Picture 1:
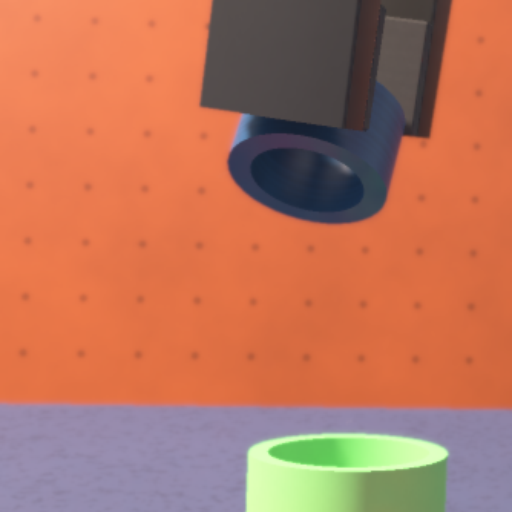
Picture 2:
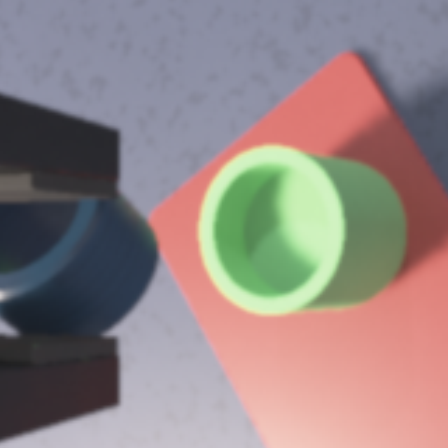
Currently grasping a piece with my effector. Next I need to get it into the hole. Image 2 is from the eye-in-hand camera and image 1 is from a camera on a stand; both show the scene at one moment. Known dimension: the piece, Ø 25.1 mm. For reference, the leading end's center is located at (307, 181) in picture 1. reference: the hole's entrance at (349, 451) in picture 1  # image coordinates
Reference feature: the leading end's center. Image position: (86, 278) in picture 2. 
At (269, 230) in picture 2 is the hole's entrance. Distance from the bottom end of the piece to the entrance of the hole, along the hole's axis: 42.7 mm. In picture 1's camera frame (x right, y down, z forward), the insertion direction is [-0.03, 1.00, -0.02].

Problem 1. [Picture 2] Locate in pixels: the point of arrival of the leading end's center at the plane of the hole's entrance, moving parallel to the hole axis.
(245, 276)
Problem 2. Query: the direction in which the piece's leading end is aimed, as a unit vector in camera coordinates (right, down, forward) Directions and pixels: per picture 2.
[0.34, 0.55, 0.77]
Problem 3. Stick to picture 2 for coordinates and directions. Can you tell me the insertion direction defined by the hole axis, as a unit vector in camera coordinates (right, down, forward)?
[0.39, 0.00, 0.92]
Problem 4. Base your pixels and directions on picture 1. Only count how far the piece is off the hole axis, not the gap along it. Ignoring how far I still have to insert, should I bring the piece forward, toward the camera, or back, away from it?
I should bring it back.
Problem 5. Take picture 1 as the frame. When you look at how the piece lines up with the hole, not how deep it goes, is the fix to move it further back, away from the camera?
Yes
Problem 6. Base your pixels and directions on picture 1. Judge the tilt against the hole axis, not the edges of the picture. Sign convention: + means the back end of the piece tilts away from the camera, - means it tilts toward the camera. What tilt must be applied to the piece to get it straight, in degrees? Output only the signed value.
-31.6
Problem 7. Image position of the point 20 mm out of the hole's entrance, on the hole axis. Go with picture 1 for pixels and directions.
(353, 325)
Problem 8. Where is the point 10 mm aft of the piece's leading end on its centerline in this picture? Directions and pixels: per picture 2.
(45, 240)
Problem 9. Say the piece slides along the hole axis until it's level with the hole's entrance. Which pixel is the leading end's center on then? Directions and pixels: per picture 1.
(296, 458)
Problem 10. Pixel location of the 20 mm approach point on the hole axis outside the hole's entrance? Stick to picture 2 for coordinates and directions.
(205, 226)
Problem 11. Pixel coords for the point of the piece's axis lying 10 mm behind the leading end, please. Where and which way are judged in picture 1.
(322, 128)
